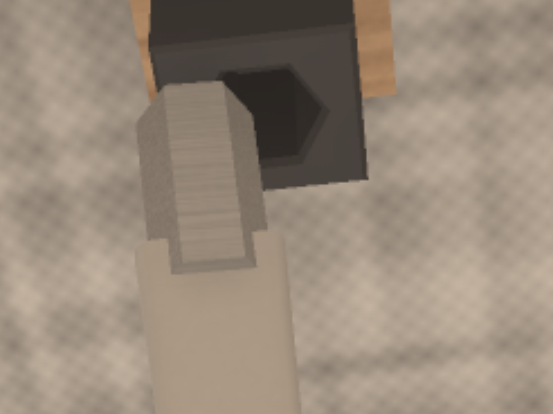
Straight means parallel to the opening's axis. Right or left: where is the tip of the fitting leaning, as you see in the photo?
left

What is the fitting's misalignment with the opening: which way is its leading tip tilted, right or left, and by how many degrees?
Left, 6.1 degrees

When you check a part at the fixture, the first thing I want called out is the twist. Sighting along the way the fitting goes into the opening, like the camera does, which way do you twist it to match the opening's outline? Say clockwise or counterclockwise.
counterclockwise

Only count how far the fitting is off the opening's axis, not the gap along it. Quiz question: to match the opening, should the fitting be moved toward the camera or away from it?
Away from it

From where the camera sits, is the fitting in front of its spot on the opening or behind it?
in front

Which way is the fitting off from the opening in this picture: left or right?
left

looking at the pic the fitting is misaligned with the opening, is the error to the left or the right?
to the left

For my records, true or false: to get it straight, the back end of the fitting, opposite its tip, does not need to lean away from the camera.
True

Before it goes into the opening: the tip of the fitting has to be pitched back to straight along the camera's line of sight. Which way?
Away from the lens

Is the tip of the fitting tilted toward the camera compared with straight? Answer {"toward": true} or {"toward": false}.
{"toward": true}
